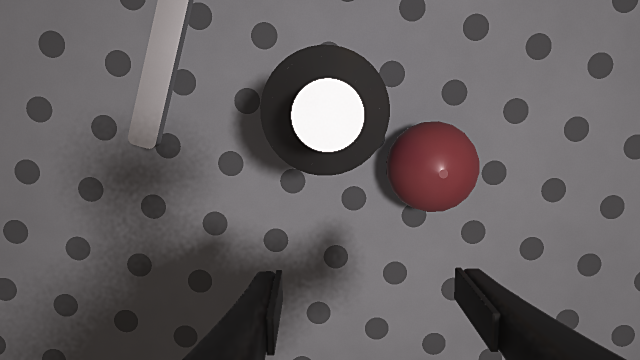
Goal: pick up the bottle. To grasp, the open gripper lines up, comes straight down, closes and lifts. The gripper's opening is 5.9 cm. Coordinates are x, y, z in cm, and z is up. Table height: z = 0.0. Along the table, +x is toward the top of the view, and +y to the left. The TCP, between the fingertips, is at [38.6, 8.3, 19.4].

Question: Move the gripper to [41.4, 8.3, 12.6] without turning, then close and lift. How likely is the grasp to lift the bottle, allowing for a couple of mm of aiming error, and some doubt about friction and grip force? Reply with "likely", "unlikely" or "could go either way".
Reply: unlikely

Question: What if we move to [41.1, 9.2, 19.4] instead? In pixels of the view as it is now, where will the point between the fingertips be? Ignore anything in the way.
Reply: [343, 212]

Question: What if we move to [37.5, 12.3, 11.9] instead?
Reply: [273, 248]

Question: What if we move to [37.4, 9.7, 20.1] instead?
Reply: [329, 324]

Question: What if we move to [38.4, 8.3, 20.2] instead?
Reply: [371, 297]

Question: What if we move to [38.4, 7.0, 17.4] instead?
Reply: [398, 268]

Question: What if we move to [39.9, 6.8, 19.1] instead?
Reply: [413, 244]
